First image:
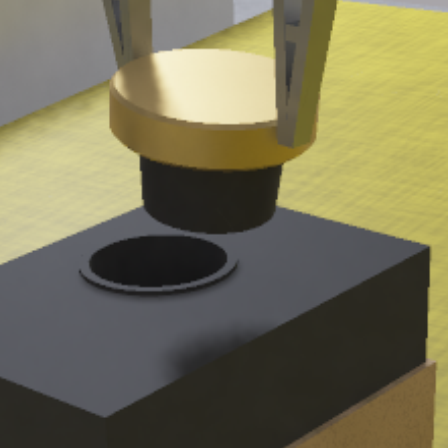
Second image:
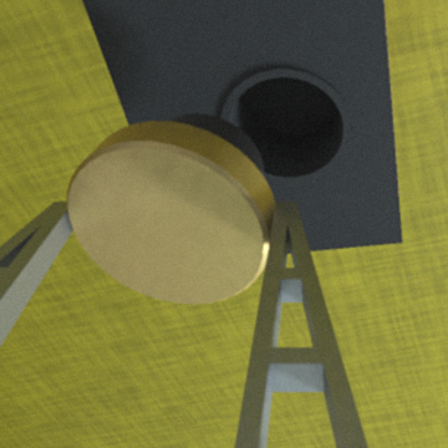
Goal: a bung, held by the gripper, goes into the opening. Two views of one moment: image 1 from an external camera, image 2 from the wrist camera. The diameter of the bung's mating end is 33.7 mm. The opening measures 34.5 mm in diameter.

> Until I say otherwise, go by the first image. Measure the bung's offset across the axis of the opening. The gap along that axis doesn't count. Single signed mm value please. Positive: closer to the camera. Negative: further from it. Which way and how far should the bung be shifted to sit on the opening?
-15.2

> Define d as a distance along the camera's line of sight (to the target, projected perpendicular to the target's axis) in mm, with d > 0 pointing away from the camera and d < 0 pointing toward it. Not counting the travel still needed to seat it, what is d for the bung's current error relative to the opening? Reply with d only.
-15.2

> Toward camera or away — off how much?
15.2 mm toward the camera.

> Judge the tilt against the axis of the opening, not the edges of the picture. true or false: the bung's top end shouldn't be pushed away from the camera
false

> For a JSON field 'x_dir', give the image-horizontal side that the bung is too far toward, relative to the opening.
right

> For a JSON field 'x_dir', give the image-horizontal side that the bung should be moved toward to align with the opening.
left

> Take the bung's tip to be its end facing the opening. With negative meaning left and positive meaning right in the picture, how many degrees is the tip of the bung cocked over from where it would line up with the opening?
-5°

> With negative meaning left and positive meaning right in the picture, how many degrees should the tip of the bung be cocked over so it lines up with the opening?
5°
